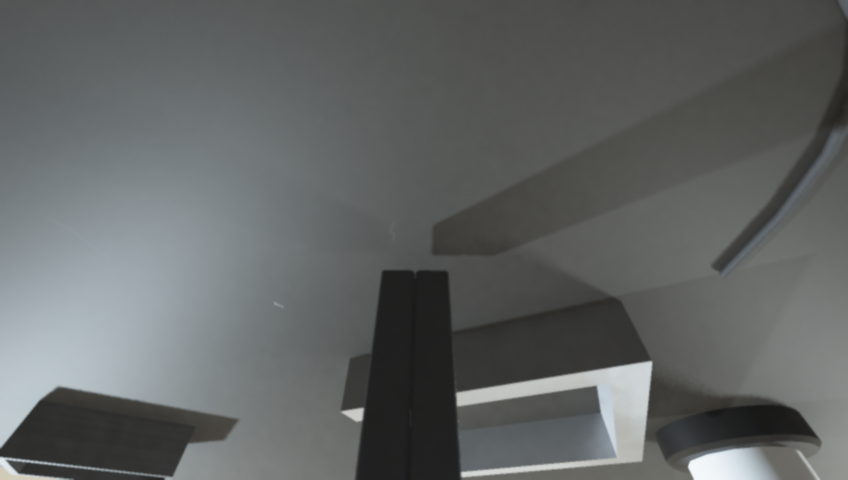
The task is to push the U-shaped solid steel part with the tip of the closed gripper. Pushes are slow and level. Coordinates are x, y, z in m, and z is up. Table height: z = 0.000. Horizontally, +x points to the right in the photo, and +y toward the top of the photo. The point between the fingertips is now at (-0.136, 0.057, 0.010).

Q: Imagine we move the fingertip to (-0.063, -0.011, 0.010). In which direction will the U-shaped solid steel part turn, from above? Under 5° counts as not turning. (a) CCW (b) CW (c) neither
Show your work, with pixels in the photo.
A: The push goes from (415, 283) to (567, 372).
In the photo, it goes mostly right.
The center of mass is at (542, 410). Projected to the push's height, it's at (540, 404).
The push's line passes above the center of mass.
Pushing right, above the center of mass, turns it clockwise.
Answer: b

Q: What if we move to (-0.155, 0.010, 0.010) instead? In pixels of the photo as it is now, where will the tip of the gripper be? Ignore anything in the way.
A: (373, 349)

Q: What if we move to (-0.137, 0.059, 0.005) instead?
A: (412, 270)
